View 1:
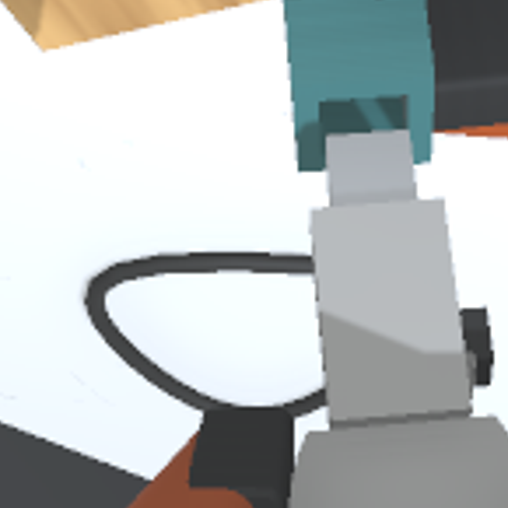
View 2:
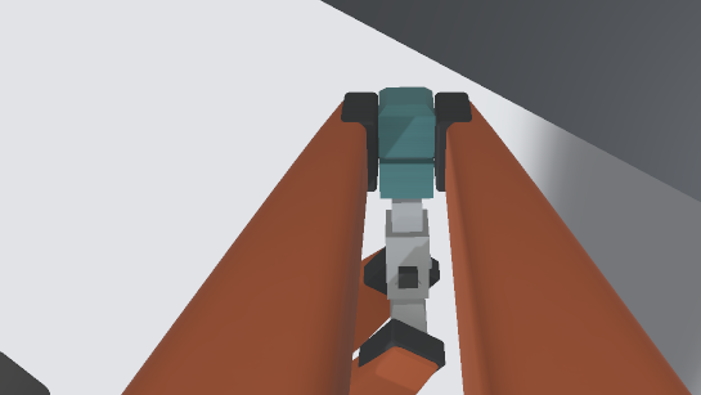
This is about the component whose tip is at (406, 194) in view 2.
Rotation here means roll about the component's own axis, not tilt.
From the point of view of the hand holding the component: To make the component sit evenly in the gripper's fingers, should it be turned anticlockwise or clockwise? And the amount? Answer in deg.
Anticlockwise, 0.7°
